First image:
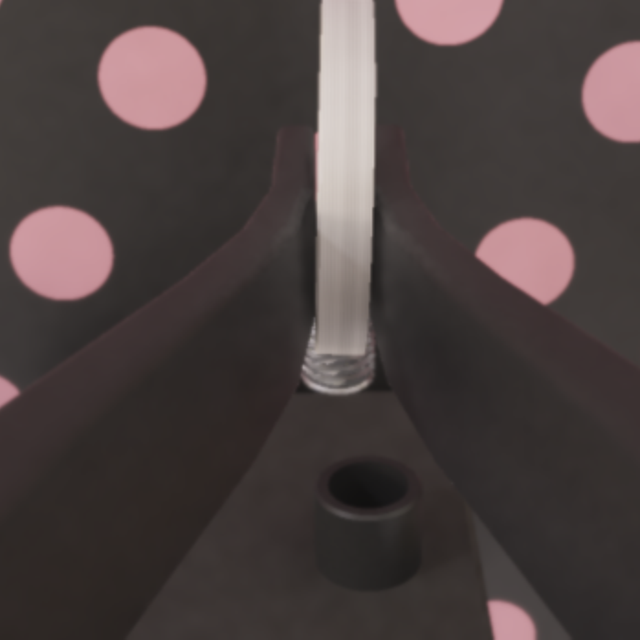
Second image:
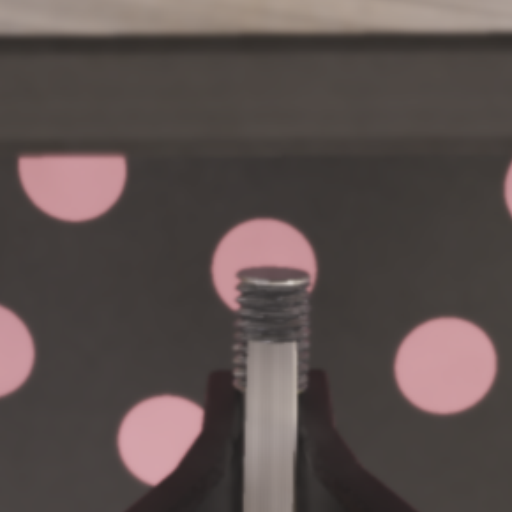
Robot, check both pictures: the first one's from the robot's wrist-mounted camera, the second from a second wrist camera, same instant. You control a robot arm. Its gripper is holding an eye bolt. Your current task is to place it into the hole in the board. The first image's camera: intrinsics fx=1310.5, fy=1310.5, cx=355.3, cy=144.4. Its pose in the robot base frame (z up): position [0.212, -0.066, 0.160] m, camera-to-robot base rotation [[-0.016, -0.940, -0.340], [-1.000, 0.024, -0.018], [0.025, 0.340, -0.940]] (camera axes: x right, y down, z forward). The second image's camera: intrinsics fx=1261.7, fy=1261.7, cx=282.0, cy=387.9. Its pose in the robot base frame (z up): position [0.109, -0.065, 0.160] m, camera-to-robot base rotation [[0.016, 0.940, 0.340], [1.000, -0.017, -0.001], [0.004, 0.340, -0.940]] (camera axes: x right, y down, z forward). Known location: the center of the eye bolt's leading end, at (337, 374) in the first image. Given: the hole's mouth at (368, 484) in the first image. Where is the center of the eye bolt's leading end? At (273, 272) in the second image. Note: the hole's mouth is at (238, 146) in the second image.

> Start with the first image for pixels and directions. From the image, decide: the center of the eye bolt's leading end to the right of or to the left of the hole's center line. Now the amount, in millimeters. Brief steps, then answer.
Tip at (337, 374), hole at (368, 484)
Gap along the axis ≈ 12.9 mm
Pushed straight in, it lands at (338, 477)
Its miss has a component of 29.9 px to the left
Scale that way ≈ 9.07 px/mm
Offset = 29.9 / 9.07 = 3.3 mm
Answer: Left, 3.3 mm
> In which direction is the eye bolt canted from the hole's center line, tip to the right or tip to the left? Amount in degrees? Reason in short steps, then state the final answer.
Tip at (337, 374)
30 mm back along its center line: (344, 116)
If it were straight, that would be at (333, 109)
The difference has a component of 10.9 px to the right
At about 10.11 px/mm, that's 10.9 / 10.11 = 1.1 mm
Its back end leans asin(1.1 / 30) = 2° that way, so its tip points to the left
Answer: Left, 2 deg
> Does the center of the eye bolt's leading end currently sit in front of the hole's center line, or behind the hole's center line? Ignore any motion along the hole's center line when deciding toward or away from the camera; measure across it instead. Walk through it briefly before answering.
The first image: tip at (337, 374), hole at (368, 484)
The second image: tip at (273, 272), hole at (238, 146)
Let g be the gap along the axis, d the offset away from the first image's camera, and s the offset to the right in the first image
s ≈ -3.3 mm
In the first image it looks 11.4 mm out along the axis: 0.83 g + 0.57 d + 0.01 s = 11.4
In the second image it looks 12.6 mm out along the axis: 0.99 g - 0.16 d = 12.6
Solving: g = 12.9 mm, d = 1.2 mm
Answer: Behind
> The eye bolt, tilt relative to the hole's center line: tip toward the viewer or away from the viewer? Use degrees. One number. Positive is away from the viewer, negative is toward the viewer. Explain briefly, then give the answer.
If it were straight, the eye bolt would be seen about 60° from end-on
It's seen about 56° from end-on
Its back end leans 60 - 56 = 4° toward the viewer, so its tip points away from the viewer
Answer: 4
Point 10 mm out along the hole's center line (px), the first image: (368, 405)
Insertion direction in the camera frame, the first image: [0.01, 0.94, 0.34]
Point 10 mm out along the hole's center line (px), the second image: (240, 247)
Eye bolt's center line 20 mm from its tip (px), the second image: (268, 459)
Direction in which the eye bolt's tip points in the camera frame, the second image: [0.03, -0.96, -0.28]
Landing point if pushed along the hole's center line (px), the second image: (272, 144)
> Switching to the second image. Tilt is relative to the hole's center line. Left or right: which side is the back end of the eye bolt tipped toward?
Left
